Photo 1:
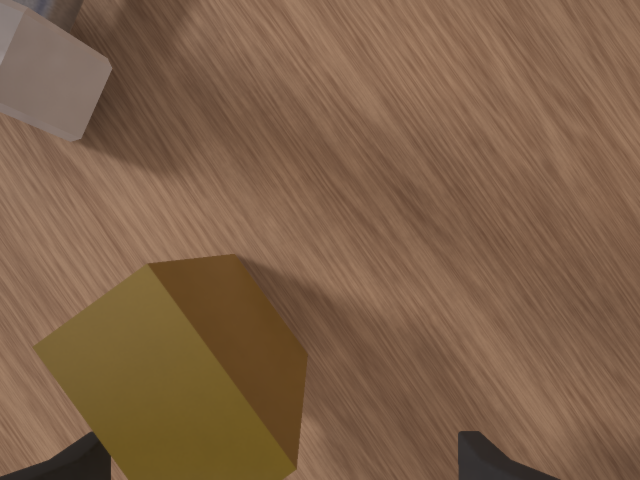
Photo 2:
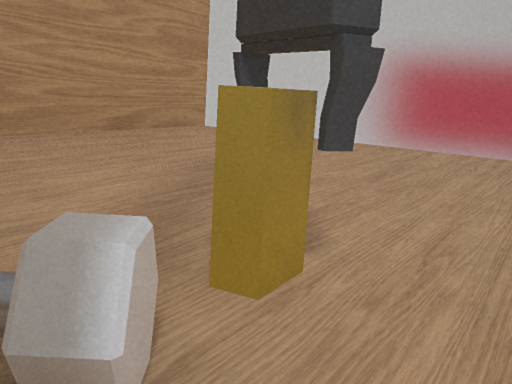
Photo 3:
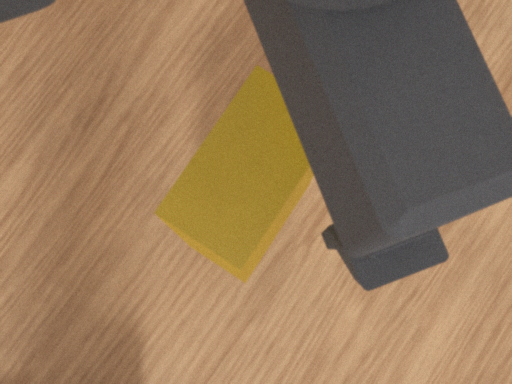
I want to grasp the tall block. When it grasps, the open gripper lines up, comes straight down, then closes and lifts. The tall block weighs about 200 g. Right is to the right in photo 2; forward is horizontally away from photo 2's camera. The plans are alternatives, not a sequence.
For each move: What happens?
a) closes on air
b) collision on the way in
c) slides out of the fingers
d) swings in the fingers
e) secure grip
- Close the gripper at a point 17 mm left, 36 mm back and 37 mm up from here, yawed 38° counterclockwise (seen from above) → a
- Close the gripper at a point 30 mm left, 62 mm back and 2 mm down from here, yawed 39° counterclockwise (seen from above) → e
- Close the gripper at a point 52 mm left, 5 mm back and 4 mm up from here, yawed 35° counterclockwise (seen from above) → b
